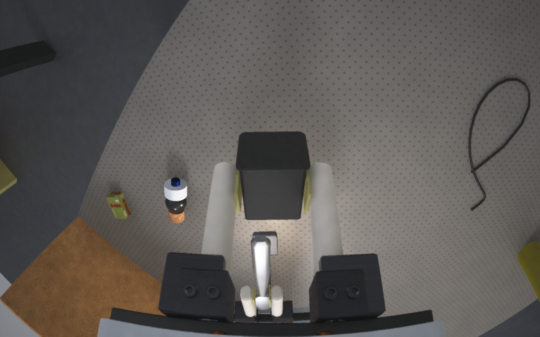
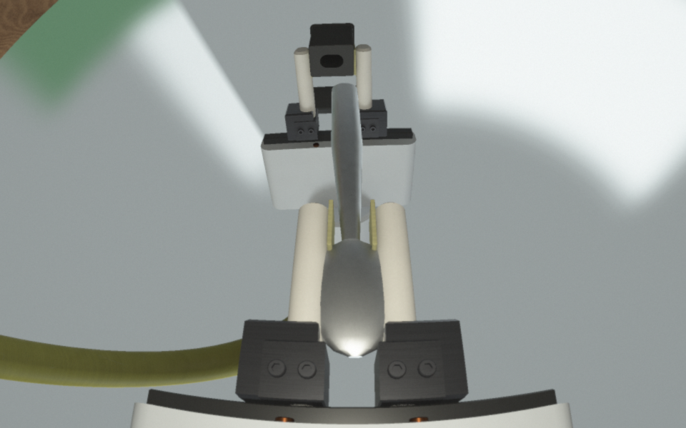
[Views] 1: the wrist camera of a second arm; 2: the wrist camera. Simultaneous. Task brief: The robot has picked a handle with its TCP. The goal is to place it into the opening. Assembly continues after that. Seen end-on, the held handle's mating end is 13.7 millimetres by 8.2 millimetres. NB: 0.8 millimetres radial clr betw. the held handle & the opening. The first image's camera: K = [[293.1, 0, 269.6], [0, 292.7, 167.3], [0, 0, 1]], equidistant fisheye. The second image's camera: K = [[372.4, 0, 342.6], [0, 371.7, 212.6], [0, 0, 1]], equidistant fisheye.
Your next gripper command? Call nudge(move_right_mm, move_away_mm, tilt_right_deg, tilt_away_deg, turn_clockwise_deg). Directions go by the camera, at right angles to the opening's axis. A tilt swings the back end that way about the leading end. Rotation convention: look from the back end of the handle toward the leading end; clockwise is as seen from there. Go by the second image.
nudge(-7.7, 5.4, -1, 0, 0)
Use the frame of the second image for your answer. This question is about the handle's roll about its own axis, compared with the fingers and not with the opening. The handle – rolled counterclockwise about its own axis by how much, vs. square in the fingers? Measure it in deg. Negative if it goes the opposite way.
0
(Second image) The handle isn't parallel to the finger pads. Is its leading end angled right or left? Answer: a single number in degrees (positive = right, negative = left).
-2
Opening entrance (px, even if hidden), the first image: [272, 202]
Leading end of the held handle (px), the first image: [260, 238]
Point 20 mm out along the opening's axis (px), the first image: [272, 224]
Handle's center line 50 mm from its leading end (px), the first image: [261, 271]
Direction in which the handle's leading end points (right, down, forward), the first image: [0.01, -0.73, -0.69]
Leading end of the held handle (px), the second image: [344, 87]
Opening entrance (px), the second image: [331, 61]
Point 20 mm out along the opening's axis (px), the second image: [331, 75]
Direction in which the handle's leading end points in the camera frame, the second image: [-0.02, -0.76, 0.65]
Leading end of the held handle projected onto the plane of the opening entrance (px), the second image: [343, 54]
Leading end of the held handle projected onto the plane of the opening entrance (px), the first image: [258, 195]
